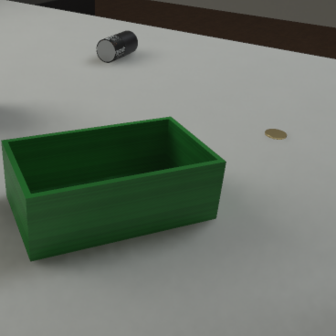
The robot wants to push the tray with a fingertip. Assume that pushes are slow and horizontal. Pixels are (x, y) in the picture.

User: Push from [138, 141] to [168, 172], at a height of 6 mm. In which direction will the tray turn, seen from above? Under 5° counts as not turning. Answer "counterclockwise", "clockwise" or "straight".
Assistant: clockwise
